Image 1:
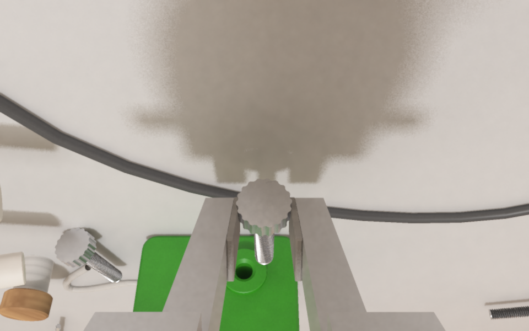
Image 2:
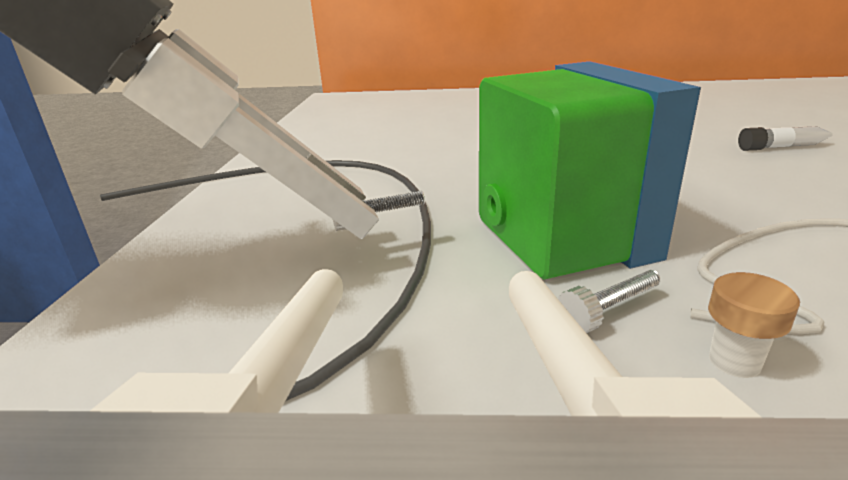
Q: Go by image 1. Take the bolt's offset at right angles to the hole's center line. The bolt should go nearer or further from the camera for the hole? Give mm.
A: Further, 7.8 mm.

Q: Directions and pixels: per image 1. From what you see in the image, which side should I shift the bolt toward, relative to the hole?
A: The left

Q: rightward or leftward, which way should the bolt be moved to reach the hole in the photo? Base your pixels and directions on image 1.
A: leftward

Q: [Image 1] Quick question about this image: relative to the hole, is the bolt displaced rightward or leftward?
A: It's displaced rightward.
